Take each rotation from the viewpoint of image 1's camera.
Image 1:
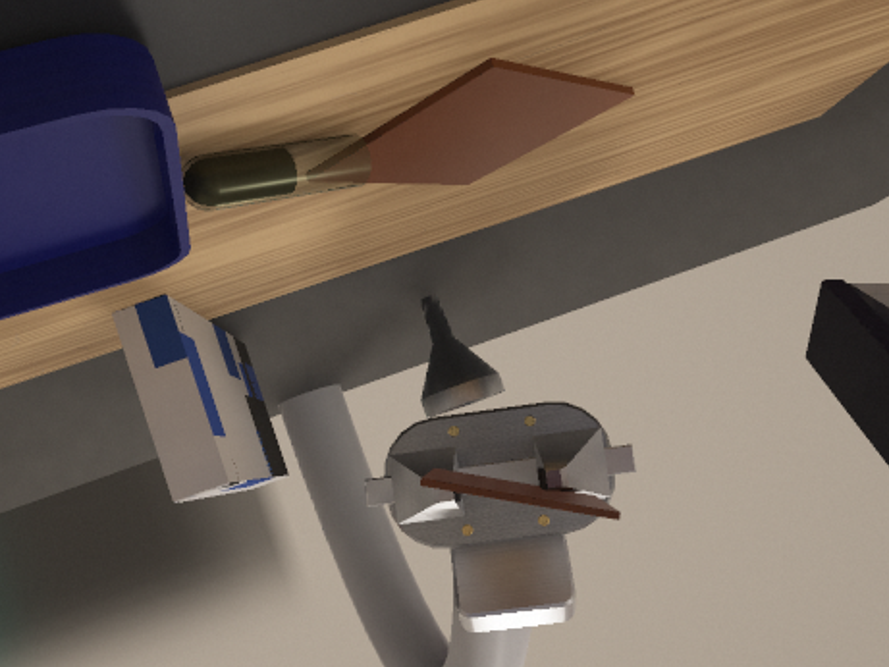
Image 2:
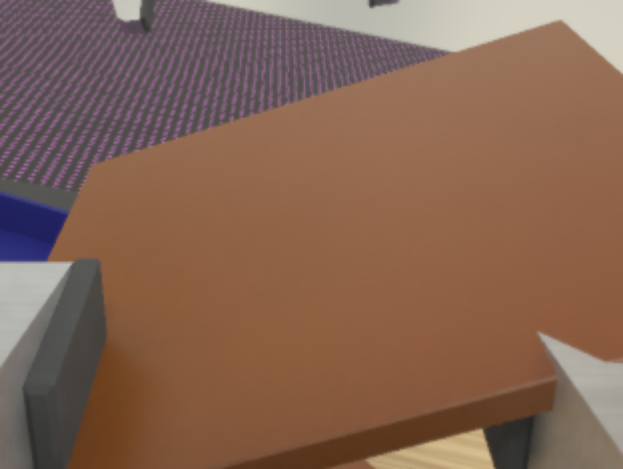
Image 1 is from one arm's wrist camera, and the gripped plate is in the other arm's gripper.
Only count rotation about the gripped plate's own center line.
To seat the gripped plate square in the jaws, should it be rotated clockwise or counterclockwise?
counterclockwise
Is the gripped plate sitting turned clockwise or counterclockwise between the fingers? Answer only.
clockwise
